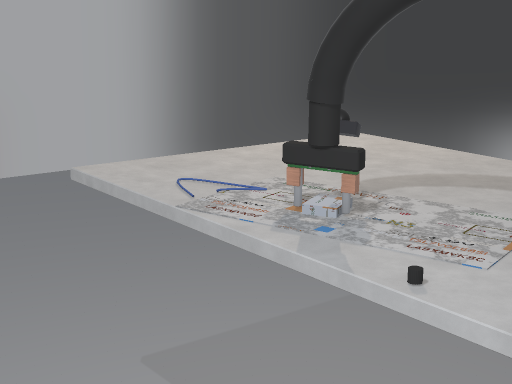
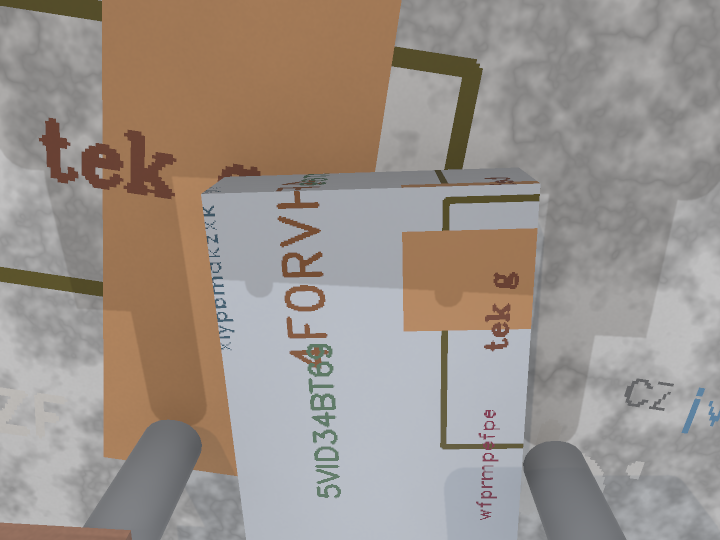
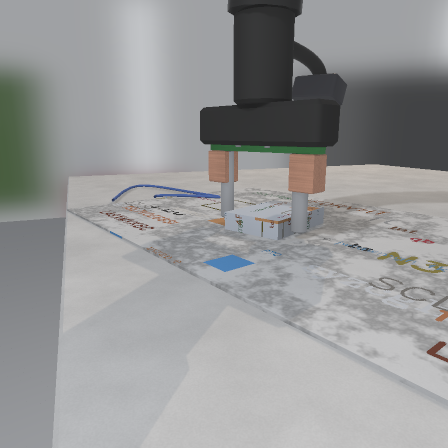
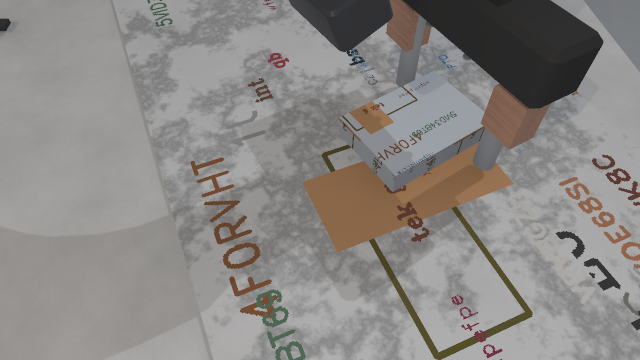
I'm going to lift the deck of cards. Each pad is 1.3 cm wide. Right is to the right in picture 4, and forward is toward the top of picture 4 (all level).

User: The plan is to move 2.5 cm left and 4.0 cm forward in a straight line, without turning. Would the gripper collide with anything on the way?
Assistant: Yes
